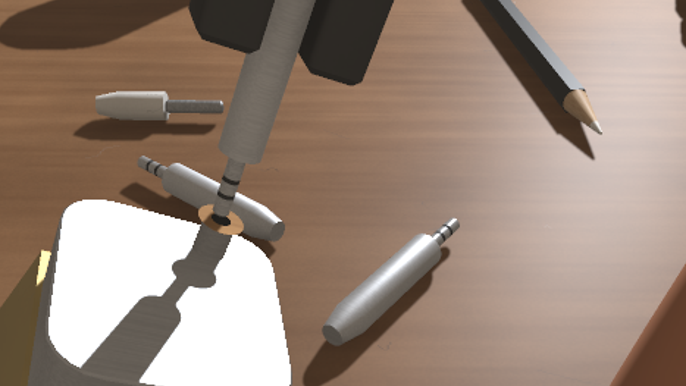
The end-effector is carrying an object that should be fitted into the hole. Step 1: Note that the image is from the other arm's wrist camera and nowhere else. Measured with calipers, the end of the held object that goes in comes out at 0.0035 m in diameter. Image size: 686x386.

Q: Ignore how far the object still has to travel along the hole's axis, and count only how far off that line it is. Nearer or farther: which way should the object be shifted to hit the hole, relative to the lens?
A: Nearer
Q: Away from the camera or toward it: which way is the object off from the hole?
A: away
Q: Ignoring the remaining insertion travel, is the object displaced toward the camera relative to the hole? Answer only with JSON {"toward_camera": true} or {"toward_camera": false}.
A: {"toward_camera": false}
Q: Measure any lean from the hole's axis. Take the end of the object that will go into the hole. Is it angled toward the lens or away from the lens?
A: Toward the lens
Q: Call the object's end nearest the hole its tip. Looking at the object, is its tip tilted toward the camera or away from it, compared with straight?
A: toward
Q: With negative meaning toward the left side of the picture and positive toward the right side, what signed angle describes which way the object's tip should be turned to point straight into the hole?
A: -4°
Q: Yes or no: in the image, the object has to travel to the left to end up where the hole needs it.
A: No
